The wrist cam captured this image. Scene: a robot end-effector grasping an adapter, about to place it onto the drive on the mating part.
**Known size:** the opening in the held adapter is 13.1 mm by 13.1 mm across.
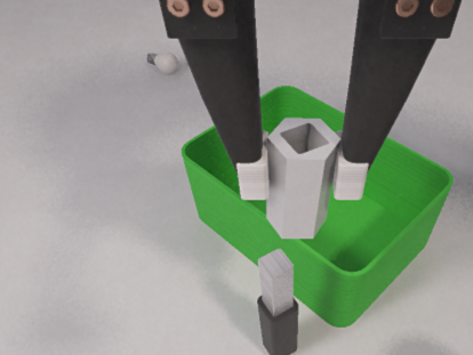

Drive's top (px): (275, 262)
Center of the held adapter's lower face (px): (296, 218)
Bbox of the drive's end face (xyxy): [257, 247, 294, 278]
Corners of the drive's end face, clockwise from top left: (257, 259), (279, 247), (294, 266), (271, 278)
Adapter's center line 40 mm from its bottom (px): (303, 144)
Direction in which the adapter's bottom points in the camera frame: [-0.05, 0.59, 0.80]
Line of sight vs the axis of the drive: 34.1°
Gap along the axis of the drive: 25.7 mm
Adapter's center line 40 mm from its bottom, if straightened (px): (297, 145)
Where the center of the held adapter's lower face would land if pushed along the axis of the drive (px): (295, 253)
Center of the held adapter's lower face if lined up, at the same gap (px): (273, 228)
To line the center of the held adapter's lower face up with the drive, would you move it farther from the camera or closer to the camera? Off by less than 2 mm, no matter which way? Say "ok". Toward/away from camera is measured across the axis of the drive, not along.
Closer
